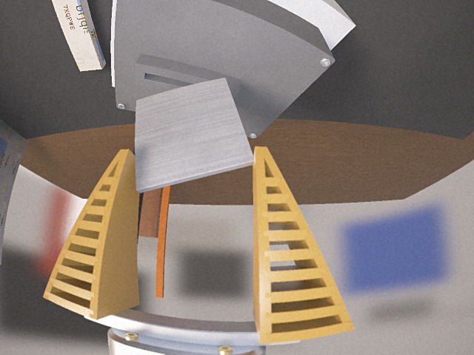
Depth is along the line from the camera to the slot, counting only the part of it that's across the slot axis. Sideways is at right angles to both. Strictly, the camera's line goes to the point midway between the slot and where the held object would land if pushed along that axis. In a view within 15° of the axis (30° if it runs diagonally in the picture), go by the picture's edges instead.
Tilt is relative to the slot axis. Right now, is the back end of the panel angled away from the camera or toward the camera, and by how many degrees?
Toward the camera, 7.8 degrees

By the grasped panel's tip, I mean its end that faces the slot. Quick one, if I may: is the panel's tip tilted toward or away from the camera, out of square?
Away

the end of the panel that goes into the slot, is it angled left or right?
left

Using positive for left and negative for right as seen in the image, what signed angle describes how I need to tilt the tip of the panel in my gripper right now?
-13.7°

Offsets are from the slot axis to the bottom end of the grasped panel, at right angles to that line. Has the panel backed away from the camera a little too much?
No

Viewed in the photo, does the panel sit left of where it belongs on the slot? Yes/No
Yes

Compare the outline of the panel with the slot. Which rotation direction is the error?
Counterclockwise
